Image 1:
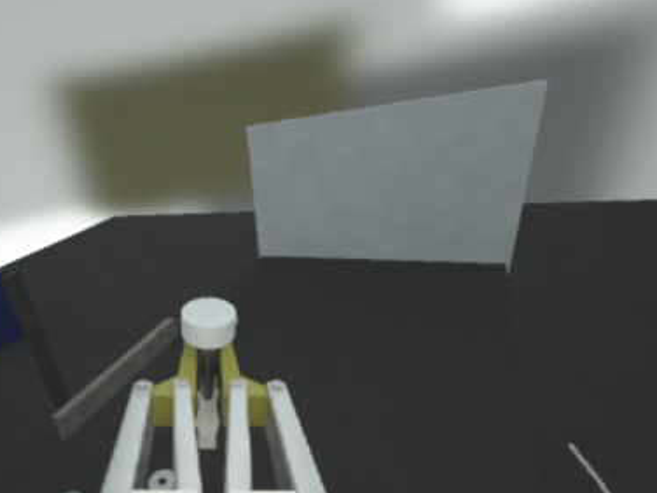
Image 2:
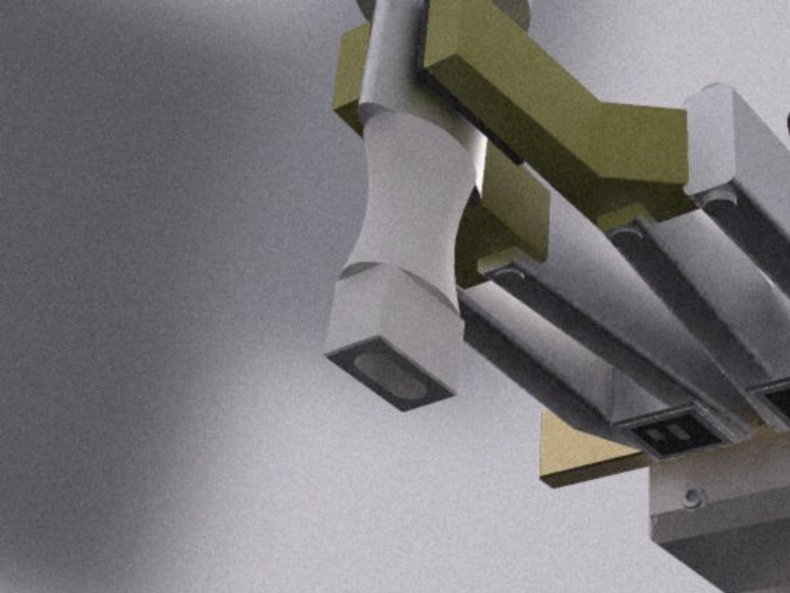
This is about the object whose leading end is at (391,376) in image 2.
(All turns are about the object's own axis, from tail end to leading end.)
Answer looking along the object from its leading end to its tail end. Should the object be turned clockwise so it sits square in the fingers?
yes

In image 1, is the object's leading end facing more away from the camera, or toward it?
away

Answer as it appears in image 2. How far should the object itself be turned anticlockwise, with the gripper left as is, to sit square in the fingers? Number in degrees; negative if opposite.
-2

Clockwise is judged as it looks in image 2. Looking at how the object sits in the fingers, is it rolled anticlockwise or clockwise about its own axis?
anticlockwise
